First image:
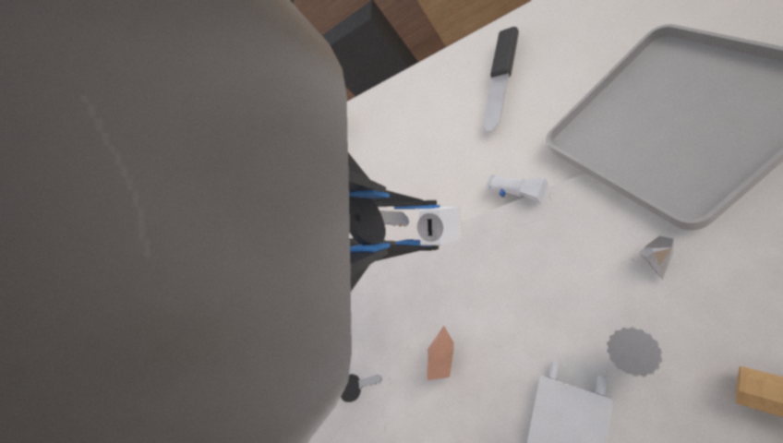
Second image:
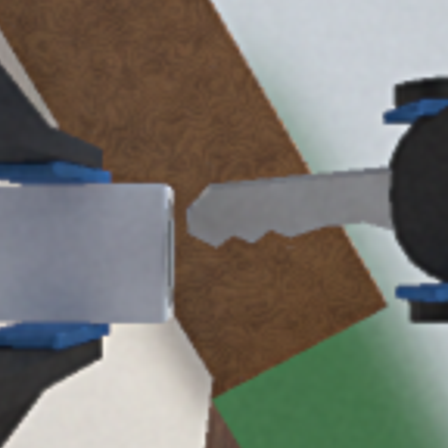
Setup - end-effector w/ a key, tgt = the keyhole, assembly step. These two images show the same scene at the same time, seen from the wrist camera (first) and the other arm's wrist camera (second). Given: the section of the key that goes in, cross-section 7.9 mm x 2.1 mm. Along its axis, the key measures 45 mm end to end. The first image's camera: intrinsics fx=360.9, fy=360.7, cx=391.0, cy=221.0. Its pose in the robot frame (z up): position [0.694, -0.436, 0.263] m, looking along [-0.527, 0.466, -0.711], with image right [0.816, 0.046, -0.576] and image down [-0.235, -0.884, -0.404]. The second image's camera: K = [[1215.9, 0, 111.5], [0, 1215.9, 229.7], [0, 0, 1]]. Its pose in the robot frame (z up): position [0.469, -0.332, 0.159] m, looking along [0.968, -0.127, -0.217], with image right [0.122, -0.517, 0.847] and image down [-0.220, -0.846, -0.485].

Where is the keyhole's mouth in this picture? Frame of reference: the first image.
x=429, y=227
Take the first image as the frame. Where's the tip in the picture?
x=407, y=220
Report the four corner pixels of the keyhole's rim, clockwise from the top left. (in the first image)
x=427, y=218, x=431, y=218, x=432, y=236, x=427, y=236
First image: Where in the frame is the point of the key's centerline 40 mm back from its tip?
x=355, y=219
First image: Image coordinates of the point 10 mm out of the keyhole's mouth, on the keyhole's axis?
x=420, y=229
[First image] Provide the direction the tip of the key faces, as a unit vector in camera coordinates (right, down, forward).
[0.53, 0.01, 0.85]
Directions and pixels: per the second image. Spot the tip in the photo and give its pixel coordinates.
x=188, y=221
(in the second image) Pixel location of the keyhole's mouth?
x=169, y=253
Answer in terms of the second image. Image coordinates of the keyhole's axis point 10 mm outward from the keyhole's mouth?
x=249, y=253
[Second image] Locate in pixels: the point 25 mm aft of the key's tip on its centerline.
x=405, y=200
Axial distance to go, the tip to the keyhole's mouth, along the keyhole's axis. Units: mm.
3 mm
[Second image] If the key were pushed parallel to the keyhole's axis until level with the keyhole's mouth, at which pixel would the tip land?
x=162, y=221
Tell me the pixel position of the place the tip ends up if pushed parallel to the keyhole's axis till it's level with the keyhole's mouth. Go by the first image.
x=410, y=219
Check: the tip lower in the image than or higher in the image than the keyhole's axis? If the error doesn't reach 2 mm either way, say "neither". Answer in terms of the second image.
Higher
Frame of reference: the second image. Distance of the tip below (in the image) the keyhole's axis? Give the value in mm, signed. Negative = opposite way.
-4
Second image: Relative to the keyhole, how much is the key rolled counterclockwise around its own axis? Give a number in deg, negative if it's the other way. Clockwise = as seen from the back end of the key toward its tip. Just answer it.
22.5
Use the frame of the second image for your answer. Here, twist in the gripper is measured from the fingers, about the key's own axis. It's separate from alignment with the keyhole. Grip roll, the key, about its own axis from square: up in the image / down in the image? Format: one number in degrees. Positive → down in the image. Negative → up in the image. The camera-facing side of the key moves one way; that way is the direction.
22.5
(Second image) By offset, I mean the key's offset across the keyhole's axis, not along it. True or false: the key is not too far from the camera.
True
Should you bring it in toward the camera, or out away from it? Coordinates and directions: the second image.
Out away from it
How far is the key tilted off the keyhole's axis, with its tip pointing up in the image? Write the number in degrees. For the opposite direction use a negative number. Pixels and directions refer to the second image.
-5.4
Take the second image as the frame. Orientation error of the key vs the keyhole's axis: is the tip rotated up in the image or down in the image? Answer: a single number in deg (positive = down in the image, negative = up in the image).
5.4
